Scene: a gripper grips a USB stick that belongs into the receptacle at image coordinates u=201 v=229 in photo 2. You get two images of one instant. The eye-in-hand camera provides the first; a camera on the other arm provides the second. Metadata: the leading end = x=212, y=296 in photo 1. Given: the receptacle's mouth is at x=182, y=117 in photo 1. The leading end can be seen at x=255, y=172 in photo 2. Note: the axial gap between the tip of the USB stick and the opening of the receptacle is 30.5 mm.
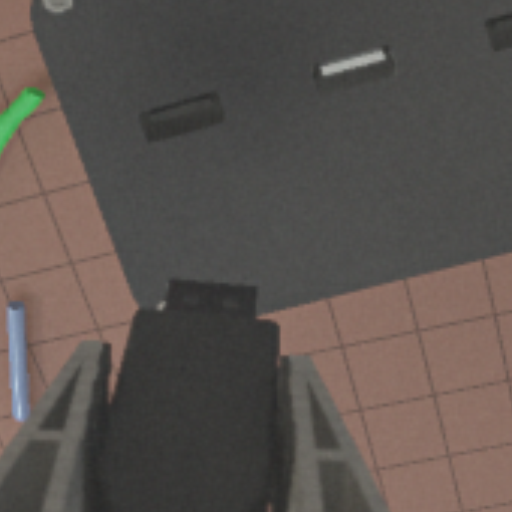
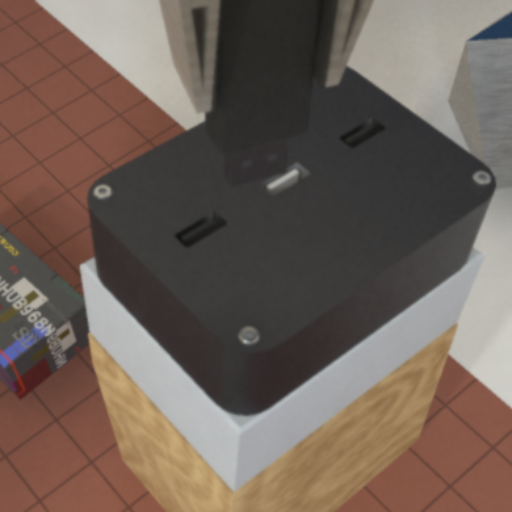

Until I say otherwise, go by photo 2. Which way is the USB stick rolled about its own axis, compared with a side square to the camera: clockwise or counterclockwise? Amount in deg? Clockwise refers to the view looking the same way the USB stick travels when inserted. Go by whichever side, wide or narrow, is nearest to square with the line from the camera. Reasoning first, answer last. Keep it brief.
Across its leading end, its midline runs from x=227, y=180 to x=282, y=165
Square to the camera, that would run from x=225, y=171 to x=284, y=173
So it's rolled about 22° counterclockwise
=> 22° counterclockwise

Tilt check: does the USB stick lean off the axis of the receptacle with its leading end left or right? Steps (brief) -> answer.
Leading end at x=255, y=172
30 mm back along its center line: x=259, y=53
If it were straight, that would be at x=265, y=49
The difference has a component of 6.3 px left
At about 5.73 px/mm, that's 6.3 / 5.73 = 1.1 mm
Its back end leans asin(1.1 / 30) = 2° that way, so its leading end points right
=> Right

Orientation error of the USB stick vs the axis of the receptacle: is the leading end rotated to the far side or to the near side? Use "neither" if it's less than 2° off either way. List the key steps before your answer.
If it were straight, the USB stick would be seen about 46° from end-on
It's seen about 43° from end-on
Its back end leans 46 - 43 = 3° to the near side, so its leading end points to the far side
=> Far side

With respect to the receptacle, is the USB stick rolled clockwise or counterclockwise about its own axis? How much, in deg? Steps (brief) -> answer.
Across its leading end, its midline runs from x=227, y=180 to x=282, y=165
Matched to the receptacle, that would run from x=232, y=187 to x=277, y=158
So it's rolled about 21° clockwise
=> 21° clockwise

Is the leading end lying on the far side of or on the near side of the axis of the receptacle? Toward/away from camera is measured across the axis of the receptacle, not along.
Near side

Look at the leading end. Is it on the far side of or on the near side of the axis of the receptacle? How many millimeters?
11.3 mm to the near side
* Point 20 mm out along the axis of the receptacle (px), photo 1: x=175, y=164
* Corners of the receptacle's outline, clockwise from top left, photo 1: x=137, y=113, x=217, y=90, x=227, y=121, x=147, y=144
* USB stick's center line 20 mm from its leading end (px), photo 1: x=200, y=374
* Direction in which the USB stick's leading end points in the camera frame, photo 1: [0.10, -0.54, 0.84]
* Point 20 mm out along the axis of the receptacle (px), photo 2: x=202, y=168
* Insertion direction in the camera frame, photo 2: [-0.03, 0.59, 0.80]
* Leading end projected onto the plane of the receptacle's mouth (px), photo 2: x=246, y=268
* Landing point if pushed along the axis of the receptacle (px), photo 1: x=216, y=207

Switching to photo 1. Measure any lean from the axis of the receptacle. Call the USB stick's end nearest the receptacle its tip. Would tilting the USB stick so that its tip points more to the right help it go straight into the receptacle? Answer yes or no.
no

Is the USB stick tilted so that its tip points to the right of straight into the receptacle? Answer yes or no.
yes

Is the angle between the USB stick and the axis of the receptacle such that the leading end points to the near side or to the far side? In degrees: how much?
2° to the near side

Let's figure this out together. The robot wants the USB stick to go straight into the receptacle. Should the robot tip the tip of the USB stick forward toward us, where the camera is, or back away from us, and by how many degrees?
Back away from us, 2 degrees.
